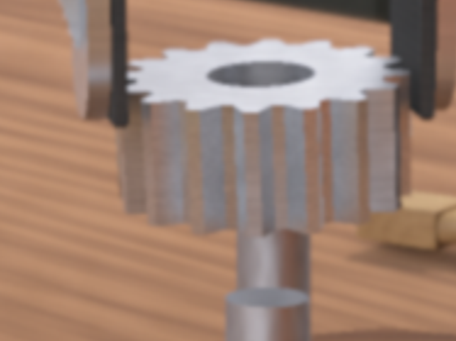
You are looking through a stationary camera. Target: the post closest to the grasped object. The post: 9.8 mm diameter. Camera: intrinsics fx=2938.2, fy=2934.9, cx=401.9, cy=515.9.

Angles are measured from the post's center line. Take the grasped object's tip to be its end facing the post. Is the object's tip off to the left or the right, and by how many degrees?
The right, 2°

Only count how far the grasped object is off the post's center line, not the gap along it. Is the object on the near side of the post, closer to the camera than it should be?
No

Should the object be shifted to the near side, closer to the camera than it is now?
Yes

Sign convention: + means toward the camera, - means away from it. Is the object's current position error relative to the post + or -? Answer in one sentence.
The error is -.

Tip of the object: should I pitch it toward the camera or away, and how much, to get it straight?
Toward, 4°

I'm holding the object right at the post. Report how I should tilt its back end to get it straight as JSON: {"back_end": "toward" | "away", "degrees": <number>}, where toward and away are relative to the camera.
{"back_end": "away", "degrees": 4}
